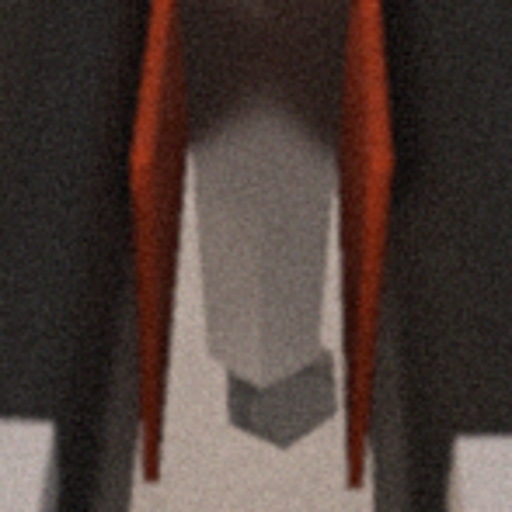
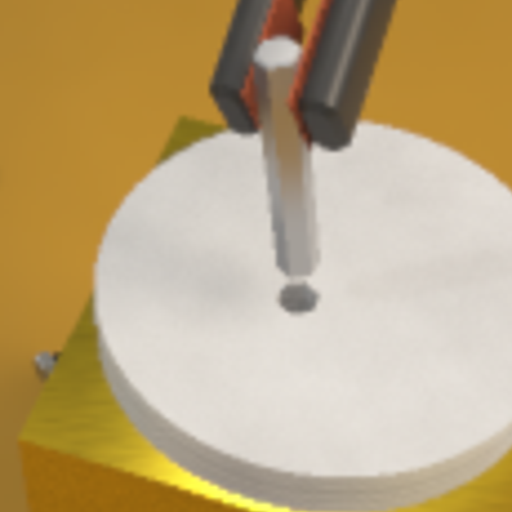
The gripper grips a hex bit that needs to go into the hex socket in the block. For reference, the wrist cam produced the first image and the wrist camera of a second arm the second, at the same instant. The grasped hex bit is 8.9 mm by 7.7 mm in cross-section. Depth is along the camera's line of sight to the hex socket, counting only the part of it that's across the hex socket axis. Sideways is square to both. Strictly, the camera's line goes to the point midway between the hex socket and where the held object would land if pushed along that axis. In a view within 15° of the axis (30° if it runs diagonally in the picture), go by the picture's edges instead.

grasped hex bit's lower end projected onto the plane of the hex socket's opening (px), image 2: (294, 300)
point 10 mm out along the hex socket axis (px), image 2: (301, 265)
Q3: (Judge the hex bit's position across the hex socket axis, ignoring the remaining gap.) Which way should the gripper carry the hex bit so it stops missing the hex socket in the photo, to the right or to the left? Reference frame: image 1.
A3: It should carry it to the left.
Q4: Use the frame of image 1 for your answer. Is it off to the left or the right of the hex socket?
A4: right
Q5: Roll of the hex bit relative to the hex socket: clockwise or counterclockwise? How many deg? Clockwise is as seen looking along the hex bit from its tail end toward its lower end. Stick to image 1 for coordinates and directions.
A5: clockwise, 5 degrees
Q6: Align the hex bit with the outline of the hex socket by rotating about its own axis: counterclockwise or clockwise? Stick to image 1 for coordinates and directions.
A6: counterclockwise
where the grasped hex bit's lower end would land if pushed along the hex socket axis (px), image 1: (284, 376)
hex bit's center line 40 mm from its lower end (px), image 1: (265, 44)
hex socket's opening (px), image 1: (280, 387)
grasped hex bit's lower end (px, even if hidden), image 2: (298, 265)
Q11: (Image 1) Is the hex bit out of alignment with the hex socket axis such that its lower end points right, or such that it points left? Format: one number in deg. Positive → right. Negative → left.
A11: -9
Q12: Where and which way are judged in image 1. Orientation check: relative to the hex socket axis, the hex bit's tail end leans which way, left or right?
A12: right
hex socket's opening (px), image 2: (297, 298)
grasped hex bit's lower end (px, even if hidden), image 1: (263, 330)
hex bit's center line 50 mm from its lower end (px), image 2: (278, 63)
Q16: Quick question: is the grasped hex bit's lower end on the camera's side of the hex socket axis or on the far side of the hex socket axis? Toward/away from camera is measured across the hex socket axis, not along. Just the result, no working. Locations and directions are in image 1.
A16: far side
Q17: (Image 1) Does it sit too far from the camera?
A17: Yes.
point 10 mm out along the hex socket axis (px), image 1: (260, 344)
